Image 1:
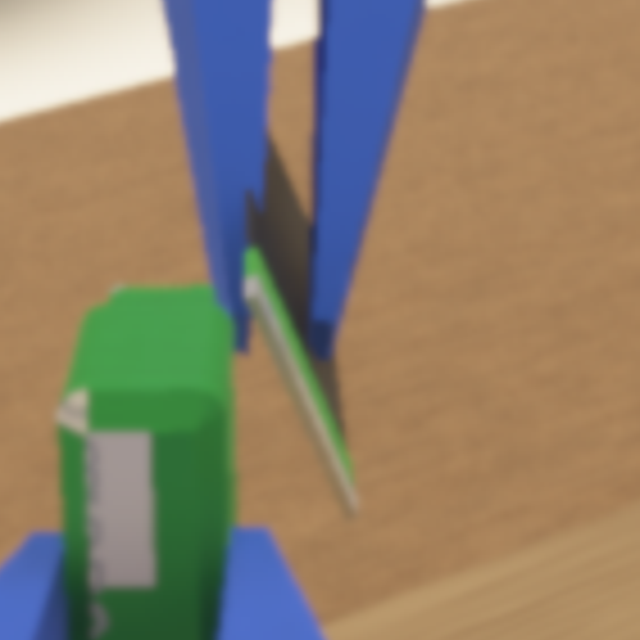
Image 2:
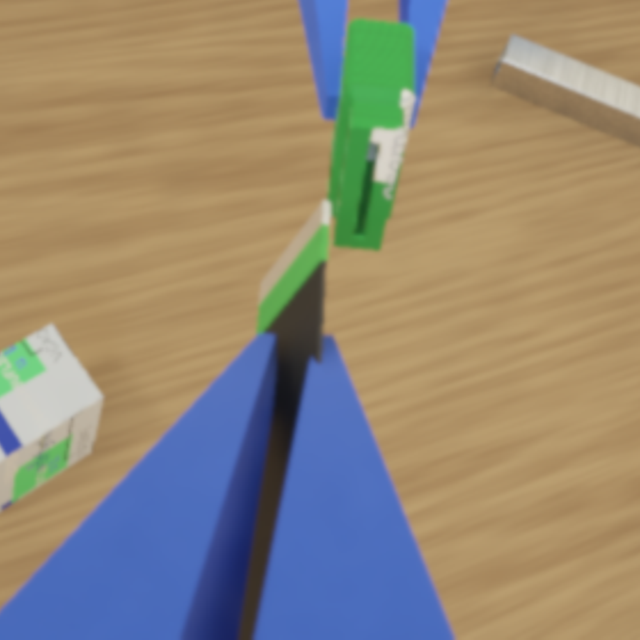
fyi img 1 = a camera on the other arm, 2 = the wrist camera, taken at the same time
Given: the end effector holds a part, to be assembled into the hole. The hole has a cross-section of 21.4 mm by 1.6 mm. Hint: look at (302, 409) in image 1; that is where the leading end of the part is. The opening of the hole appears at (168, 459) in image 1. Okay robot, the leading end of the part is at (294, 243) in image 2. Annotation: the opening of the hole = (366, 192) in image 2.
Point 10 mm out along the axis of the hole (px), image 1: (175, 404)
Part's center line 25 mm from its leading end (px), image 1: (293, 290)
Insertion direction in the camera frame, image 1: [0.01, 0.21, -0.98]
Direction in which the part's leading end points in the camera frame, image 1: [0.04, 0.22, -0.97]
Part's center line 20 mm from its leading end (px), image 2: (285, 367)
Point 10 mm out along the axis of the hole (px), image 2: (364, 245)
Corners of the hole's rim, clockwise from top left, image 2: (369, 143), (380, 144), (363, 237), (353, 236)
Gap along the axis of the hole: 10.2 mm
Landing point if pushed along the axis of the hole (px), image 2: (300, 189)
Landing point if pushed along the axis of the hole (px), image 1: (302, 466)
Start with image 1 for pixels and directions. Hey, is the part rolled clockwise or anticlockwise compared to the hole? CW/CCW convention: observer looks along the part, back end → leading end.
Clockwise
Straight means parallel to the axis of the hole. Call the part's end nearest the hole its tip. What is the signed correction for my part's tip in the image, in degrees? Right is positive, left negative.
-2°
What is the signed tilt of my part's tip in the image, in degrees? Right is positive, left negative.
2°
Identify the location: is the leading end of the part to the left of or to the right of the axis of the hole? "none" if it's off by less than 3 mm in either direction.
Right
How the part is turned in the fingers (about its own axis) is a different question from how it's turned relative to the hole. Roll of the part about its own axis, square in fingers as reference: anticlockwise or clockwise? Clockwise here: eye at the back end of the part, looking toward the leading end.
Clockwise
